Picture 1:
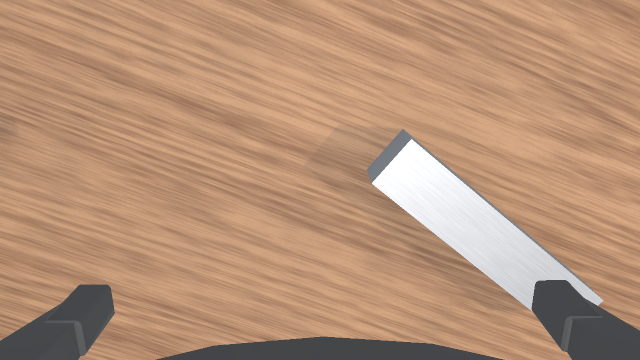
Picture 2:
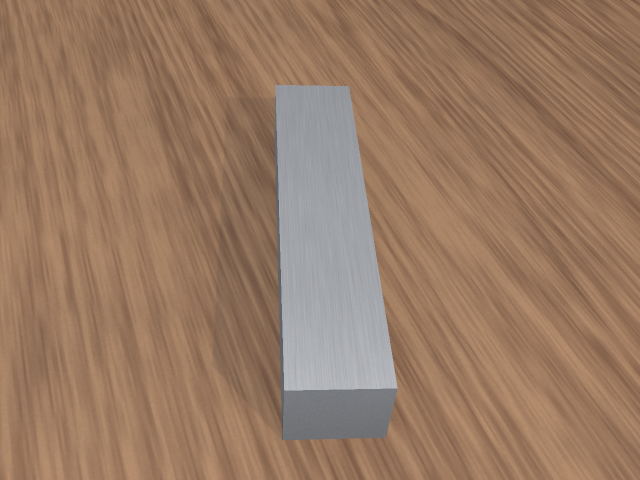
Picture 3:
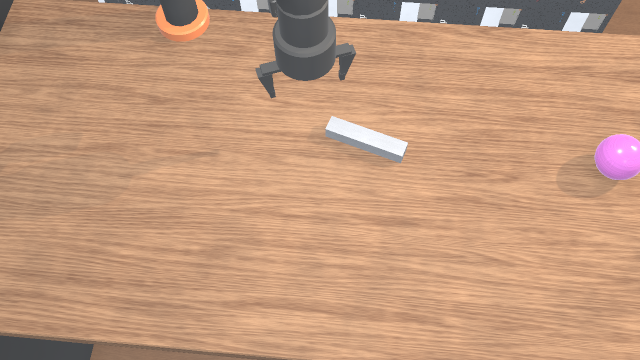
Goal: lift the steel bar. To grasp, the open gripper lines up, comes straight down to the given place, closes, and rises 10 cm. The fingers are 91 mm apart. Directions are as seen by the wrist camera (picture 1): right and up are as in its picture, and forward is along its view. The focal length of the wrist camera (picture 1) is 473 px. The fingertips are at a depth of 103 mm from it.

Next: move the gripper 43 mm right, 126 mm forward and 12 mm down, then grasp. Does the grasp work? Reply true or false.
false

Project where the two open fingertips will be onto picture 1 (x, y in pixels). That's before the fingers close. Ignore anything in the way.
(315, 257) and (503, 255)

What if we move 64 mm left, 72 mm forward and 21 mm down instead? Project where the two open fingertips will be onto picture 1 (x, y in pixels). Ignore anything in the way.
(27, 307) and (272, 305)

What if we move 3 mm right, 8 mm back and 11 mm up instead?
(112, 253) and (564, 249)
